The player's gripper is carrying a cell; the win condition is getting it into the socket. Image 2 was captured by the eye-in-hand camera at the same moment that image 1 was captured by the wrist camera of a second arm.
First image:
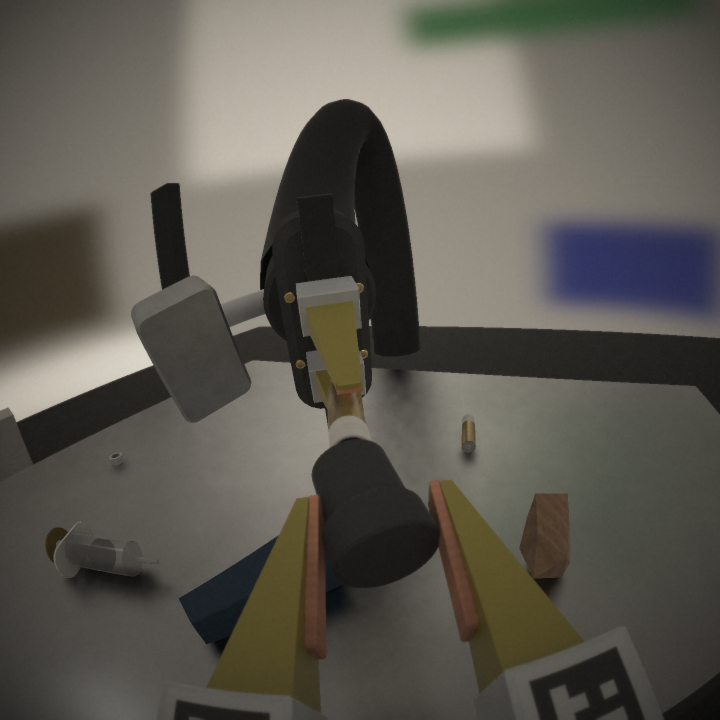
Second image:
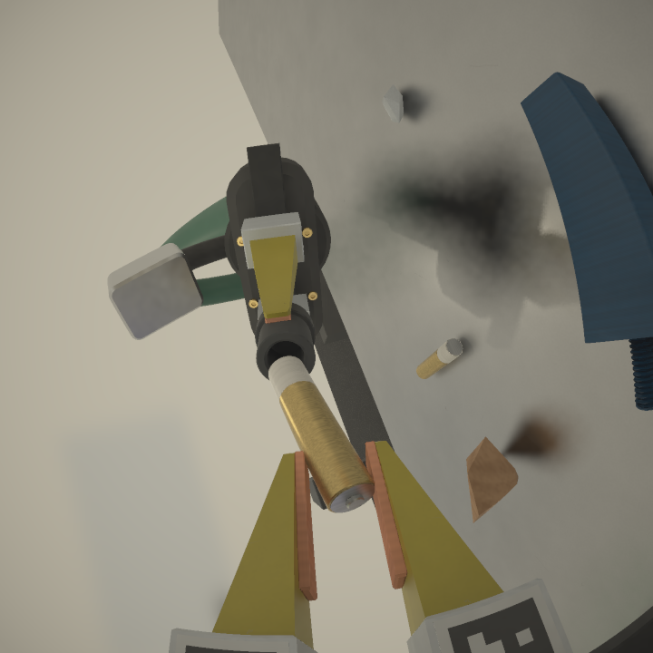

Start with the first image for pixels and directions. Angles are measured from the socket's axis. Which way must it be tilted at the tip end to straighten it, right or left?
right
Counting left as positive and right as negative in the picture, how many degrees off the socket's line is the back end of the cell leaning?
-7°
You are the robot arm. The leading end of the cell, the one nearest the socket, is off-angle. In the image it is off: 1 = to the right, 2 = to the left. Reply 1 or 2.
2
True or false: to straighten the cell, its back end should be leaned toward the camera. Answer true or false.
true
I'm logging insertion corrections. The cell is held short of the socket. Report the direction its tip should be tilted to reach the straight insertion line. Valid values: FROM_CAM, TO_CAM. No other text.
FROM_CAM
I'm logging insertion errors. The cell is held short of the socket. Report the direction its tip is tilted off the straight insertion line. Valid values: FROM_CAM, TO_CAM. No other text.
TO_CAM
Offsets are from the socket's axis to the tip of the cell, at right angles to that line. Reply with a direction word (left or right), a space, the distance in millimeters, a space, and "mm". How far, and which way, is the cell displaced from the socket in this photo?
right 1.8 mm
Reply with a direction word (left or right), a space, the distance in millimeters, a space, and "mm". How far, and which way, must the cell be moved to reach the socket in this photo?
left 1.8 mm
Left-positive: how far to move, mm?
1.8 mm
